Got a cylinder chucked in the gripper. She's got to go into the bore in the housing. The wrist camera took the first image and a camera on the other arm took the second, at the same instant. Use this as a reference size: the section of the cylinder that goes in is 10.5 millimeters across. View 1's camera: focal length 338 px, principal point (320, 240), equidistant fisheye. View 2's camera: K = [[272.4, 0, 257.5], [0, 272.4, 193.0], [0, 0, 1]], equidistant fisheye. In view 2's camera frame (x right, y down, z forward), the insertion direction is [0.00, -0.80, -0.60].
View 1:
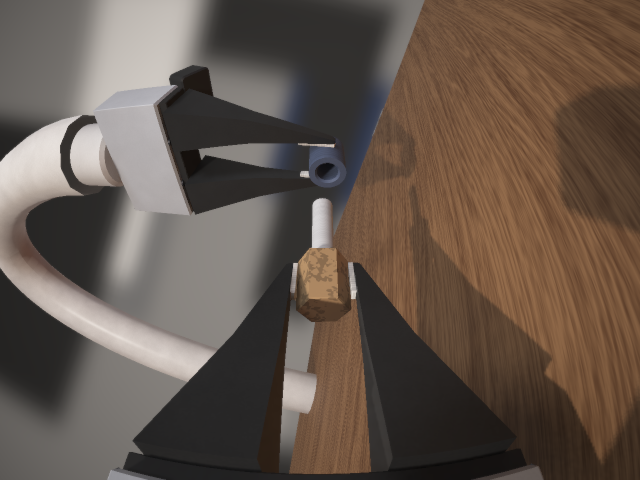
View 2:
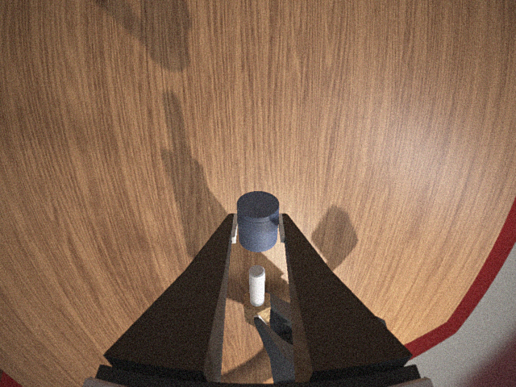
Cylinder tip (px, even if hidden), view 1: (322, 204)
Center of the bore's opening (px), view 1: (327, 173)
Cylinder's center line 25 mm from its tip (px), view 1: (322, 239)
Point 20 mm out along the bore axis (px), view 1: (328, 194)
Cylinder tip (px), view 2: (256, 270)
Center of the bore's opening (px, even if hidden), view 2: (258, 237)
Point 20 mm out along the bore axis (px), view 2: (258, 259)
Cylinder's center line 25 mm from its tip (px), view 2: (256, 290)
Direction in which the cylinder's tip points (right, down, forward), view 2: [0.00, -0.80, -0.60]
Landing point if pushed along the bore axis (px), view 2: (256, 241)
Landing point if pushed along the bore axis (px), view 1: (322, 174)
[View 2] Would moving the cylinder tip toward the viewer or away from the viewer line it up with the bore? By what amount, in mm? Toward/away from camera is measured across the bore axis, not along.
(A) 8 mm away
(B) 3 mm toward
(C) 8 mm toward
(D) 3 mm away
D
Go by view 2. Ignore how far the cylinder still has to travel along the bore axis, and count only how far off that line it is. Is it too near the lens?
Yes
